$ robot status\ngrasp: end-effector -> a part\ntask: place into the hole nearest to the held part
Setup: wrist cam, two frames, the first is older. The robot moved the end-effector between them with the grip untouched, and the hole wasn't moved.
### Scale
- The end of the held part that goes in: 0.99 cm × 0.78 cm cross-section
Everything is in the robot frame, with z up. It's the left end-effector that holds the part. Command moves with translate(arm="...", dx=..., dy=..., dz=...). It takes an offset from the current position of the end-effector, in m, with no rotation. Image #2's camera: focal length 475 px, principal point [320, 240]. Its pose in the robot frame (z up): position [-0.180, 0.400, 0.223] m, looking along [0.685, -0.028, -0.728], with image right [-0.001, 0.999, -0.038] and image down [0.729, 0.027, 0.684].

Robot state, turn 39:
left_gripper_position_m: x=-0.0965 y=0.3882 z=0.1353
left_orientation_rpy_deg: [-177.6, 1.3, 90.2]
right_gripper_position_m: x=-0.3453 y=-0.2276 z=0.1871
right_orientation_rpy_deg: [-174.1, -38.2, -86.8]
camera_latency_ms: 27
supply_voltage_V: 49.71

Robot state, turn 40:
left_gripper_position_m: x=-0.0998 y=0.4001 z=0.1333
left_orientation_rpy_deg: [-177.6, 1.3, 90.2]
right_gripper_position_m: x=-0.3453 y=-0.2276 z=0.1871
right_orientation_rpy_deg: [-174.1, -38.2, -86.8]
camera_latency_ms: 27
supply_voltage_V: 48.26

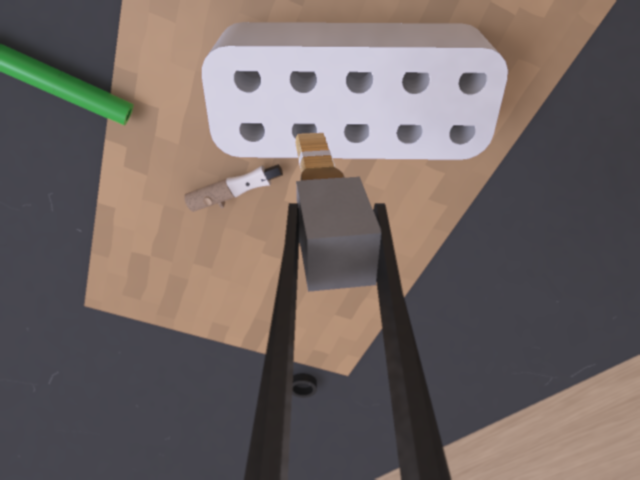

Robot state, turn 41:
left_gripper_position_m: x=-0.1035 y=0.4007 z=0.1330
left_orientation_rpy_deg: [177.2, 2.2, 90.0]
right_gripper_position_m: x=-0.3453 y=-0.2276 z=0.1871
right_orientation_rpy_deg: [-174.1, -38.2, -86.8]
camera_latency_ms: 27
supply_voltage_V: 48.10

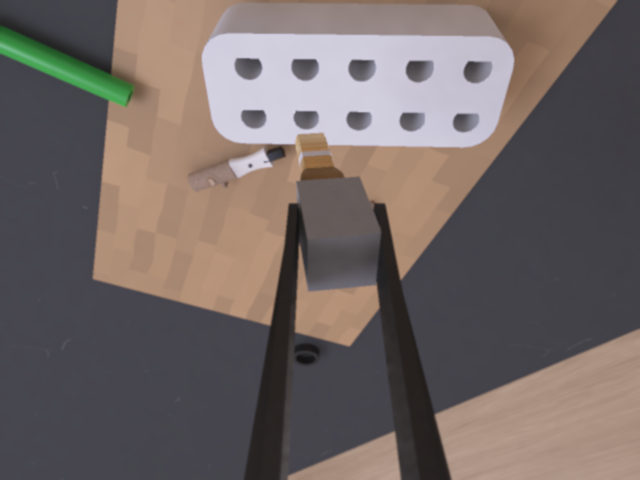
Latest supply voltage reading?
48.10 V

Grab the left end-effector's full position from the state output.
x=-0.1035 y=0.4007 z=0.1330

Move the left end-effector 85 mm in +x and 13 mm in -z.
translate(arm="left", dx=0.0850, dy=0.0000, dz=-0.0130)
